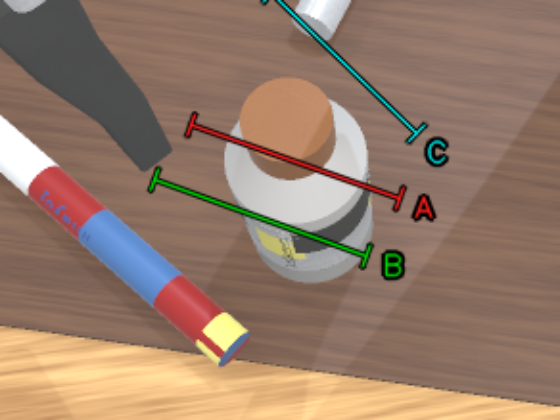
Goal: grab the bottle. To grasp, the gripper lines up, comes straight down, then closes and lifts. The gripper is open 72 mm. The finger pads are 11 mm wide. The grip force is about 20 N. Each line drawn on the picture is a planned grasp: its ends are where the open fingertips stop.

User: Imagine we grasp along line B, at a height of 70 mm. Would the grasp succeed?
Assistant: No.
